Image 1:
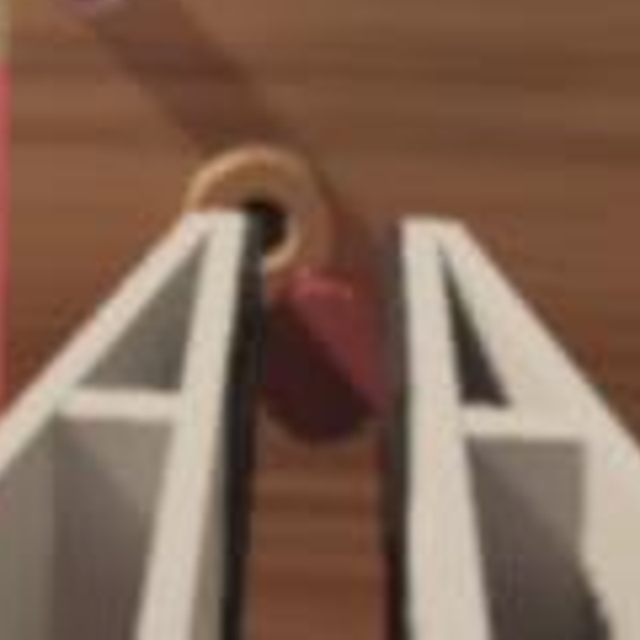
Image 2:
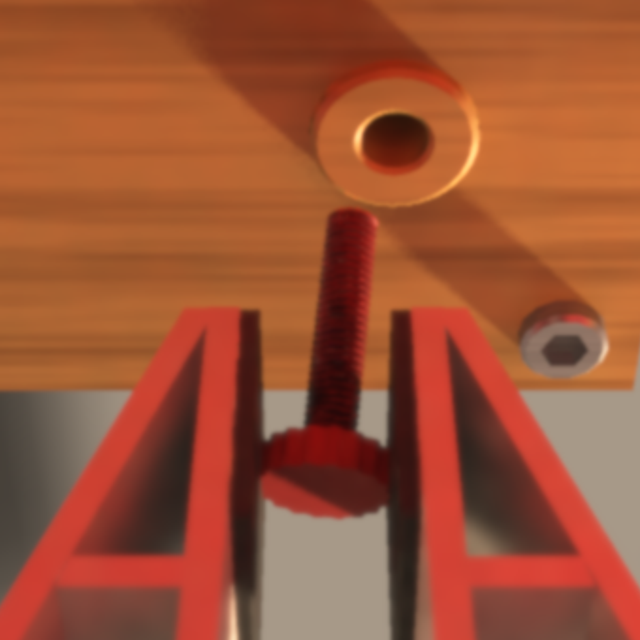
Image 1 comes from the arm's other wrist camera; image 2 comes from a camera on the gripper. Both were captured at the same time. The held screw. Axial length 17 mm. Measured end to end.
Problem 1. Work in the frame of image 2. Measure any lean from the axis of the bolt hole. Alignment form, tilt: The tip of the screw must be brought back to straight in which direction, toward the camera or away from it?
The tip must be brought back 18° away from the camera.
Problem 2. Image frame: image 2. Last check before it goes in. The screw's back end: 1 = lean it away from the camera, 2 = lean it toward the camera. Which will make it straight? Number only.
2
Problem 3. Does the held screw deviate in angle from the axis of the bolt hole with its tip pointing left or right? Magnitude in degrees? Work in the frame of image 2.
6° right
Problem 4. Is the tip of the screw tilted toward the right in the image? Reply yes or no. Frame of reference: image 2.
yes
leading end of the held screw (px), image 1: (297, 290)
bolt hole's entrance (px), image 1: (259, 231)
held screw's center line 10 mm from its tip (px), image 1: (310, 332)
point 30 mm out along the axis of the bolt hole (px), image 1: (227, 575)
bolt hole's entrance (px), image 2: (394, 143)
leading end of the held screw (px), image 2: (352, 220)
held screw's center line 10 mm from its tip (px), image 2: (336, 374)
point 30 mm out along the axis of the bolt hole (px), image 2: (414, 521)
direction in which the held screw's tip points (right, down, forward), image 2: [0.10, -0.88, 0.47]
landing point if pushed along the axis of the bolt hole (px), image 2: (350, 147)
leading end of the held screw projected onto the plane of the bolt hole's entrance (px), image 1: (300, 228)
